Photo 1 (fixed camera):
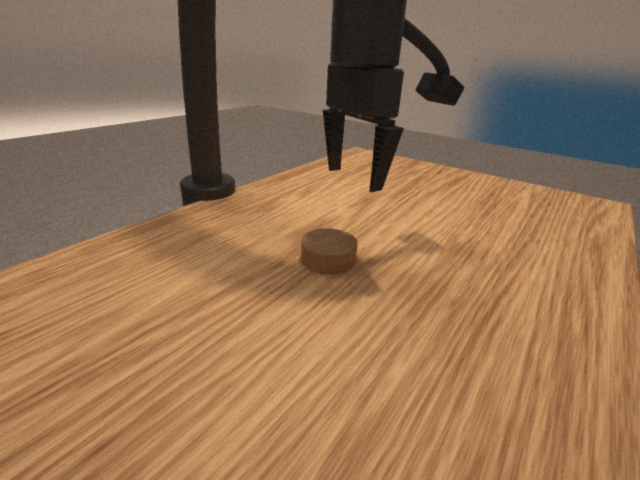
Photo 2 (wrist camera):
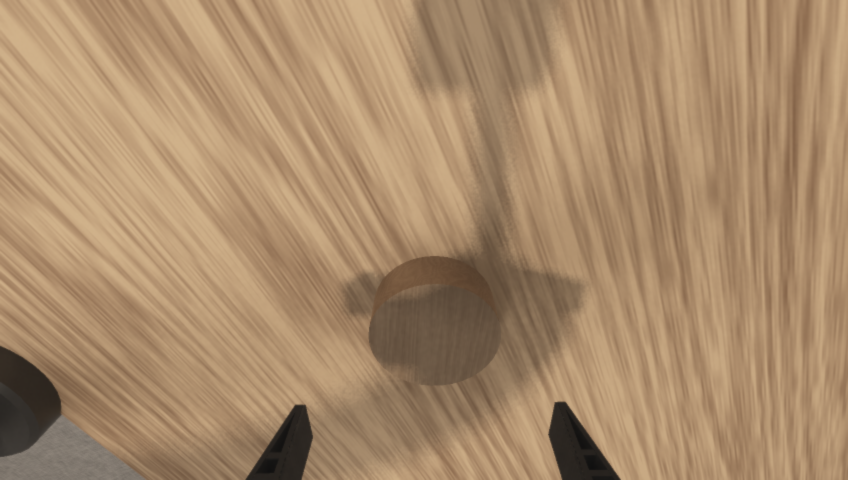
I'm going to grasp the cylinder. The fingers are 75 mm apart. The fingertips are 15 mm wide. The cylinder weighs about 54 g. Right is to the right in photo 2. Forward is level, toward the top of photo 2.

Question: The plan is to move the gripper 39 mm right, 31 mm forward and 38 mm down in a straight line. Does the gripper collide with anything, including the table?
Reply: No.
